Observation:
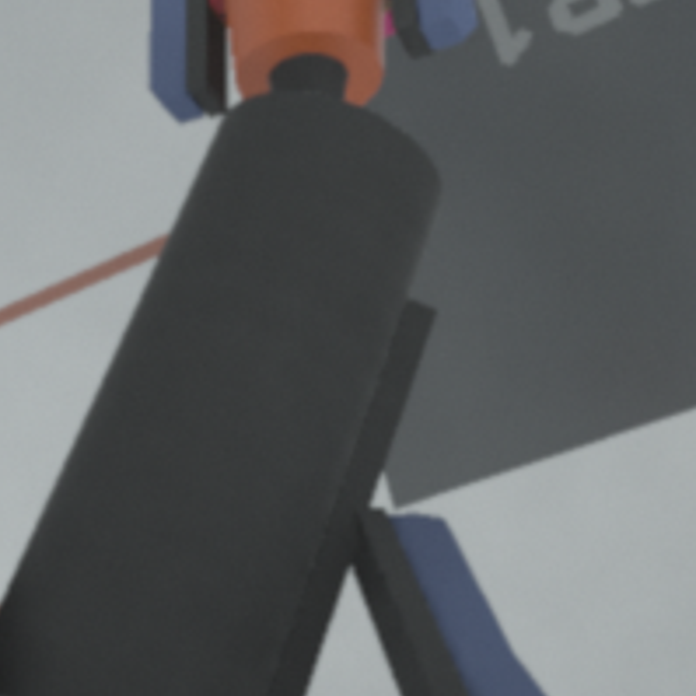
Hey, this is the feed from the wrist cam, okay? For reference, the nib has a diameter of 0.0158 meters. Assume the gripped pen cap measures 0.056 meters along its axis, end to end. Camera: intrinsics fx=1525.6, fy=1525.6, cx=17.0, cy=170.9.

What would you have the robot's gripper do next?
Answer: Swing the gripped pen cap's tail end 20.9° right, pivoting on its leading end. Move the gripped pen cap 1 mm left and 5 mm to the far side. Then guide it straight on.
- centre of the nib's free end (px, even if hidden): (311, 137)
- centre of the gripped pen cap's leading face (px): (328, 165)
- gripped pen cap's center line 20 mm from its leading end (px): (253, 350)
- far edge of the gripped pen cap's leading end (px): (331, 230)
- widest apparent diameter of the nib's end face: 51 px
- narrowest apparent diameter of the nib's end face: 29 px
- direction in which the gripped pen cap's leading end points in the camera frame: [0.41, -0.77, 0.49]
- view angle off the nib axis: 53.9°
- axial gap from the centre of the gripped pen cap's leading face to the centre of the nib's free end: 7 mm
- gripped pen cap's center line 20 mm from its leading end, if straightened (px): (342, 364)
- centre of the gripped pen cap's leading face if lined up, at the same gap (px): (315, 200)
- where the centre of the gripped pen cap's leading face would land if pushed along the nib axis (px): (323, 102)
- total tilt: 21.0°
